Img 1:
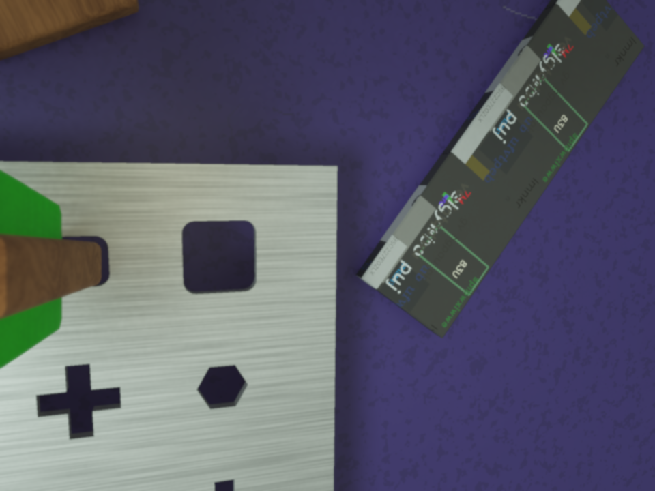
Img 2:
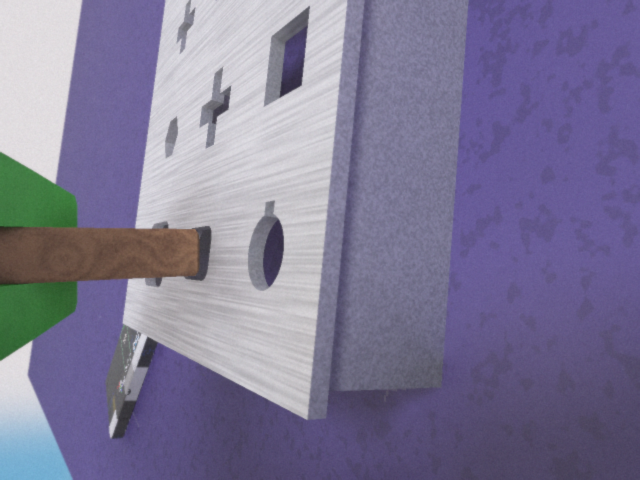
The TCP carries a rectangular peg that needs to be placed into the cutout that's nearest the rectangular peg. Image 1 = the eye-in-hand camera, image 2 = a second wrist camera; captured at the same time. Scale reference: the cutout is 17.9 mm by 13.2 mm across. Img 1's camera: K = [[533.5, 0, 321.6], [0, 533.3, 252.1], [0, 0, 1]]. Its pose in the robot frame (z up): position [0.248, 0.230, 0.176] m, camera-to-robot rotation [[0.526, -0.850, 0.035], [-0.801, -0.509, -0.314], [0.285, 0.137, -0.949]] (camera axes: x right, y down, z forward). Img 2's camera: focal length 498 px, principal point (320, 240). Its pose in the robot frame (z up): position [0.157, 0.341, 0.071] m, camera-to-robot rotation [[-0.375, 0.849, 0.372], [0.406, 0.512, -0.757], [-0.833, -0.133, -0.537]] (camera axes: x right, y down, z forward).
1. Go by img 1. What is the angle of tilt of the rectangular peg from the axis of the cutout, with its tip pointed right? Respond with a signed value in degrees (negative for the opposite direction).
3
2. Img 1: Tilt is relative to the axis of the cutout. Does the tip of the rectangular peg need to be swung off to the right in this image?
No.
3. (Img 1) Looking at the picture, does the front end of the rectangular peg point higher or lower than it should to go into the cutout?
lower
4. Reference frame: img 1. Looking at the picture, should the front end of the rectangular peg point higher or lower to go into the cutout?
higher
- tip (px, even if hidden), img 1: (68, 264)
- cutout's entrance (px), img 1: (71, 262)
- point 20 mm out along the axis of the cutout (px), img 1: (56, 276)
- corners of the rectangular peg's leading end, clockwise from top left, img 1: (36, 244), (98, 244), (98, 282), (36, 283)
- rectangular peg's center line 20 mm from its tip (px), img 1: (46, 266)
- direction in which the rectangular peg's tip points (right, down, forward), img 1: [-0.24, 0.00, 0.97]
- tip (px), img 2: (188, 251)
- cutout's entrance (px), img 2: (196, 253)
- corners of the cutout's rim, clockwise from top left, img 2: (188, 228), (213, 225), (206, 281), (182, 278)
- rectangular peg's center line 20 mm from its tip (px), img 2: (100, 253)
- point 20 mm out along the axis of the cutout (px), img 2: (111, 242)
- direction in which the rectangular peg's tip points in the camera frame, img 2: [0.81, 0.00, 0.58]
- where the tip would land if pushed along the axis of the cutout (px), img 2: (197, 253)
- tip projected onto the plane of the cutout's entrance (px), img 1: (69, 262)
